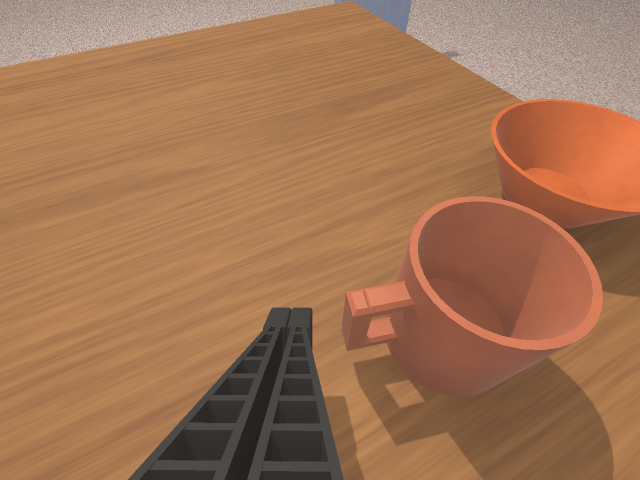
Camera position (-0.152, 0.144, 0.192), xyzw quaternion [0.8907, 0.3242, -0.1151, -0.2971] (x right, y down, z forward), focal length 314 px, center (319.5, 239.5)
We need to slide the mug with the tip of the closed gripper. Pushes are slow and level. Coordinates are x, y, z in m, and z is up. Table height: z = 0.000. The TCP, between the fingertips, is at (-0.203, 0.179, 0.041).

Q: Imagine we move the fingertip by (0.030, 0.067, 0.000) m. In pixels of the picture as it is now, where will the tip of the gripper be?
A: (413, 271)

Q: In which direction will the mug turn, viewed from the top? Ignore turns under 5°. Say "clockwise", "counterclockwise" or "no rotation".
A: clockwise
